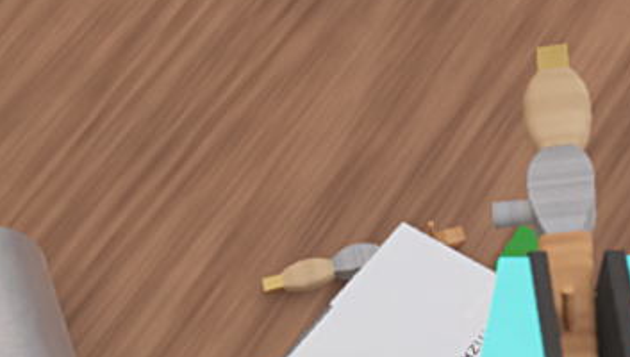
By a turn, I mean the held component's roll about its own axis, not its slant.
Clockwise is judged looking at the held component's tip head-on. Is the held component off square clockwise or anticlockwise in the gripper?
clockwise
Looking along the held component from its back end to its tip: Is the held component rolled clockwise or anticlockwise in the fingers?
anticlockwise
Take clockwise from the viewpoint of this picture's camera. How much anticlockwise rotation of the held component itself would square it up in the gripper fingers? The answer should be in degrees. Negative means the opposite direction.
-11
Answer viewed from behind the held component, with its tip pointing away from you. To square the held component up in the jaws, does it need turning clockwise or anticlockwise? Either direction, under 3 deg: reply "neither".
clockwise
